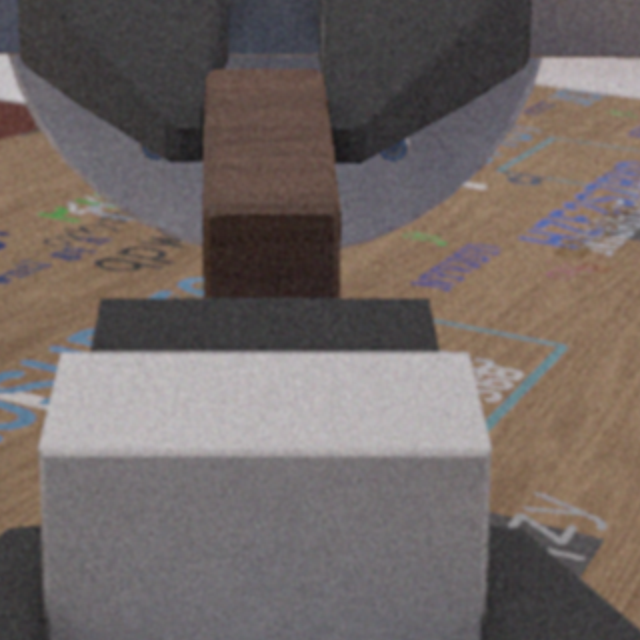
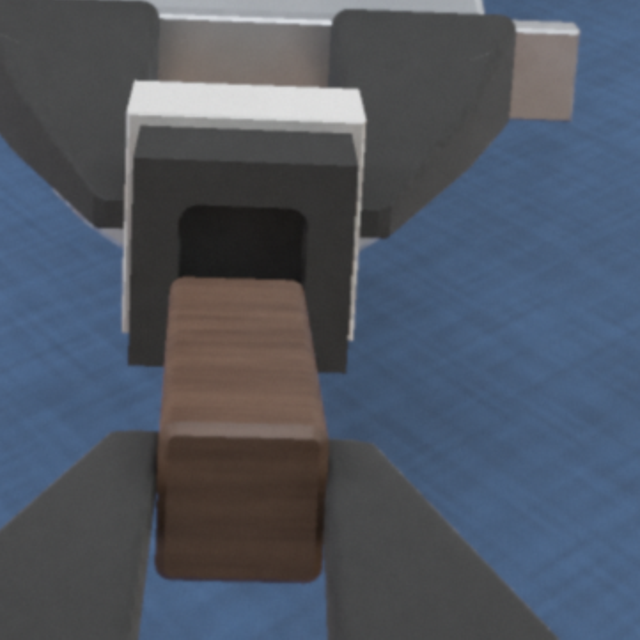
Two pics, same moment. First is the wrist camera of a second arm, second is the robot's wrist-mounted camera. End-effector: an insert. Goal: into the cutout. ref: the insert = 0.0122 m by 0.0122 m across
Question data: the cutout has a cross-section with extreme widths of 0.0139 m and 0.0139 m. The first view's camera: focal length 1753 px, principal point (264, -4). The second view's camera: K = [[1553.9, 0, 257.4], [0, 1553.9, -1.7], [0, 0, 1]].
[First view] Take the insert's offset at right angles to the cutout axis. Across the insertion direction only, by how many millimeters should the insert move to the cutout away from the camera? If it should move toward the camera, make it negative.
+3.1 mm
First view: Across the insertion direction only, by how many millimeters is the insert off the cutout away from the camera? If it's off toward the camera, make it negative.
-3.1 mm
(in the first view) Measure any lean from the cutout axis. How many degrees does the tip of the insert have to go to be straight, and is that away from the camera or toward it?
4°, toward the camera
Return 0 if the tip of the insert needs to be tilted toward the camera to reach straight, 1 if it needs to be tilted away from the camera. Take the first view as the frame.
0
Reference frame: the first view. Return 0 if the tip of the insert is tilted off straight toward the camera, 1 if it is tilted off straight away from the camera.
1
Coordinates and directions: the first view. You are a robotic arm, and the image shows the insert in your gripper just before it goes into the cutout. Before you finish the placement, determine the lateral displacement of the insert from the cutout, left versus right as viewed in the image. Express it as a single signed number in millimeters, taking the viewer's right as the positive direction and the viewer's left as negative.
+0.6 mm
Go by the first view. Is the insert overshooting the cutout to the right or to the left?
right
